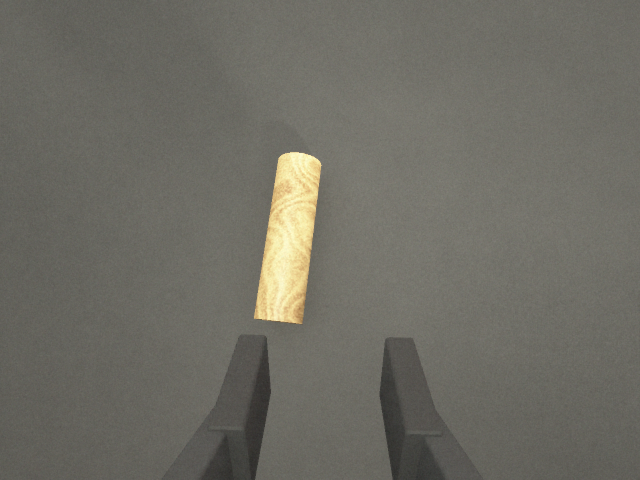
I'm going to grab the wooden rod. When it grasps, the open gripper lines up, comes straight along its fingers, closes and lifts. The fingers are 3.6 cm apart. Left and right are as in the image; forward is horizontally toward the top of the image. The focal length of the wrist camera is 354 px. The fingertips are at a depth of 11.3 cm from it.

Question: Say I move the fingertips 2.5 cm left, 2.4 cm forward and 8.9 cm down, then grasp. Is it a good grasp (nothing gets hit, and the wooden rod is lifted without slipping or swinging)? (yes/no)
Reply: no

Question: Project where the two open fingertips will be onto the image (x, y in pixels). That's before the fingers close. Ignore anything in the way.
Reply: (251, 308) and (313, 309)

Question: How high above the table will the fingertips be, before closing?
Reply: 2.7 cm

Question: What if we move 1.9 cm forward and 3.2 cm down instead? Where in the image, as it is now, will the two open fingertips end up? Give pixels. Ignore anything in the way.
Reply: (282, 312) and (368, 313)

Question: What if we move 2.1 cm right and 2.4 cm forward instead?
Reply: (334, 289) and (442, 291)

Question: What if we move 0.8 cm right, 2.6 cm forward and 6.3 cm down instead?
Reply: (305, 301) and (375, 302)

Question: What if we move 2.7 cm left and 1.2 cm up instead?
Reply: (171, 368) and (295, 371)

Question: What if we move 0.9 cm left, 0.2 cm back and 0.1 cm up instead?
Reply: (240, 373) and (354, 375)

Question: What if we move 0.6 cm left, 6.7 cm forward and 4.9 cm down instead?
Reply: (276, 215) and (348, 216)

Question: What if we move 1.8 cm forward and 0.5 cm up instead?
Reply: (268, 307) and (381, 308)
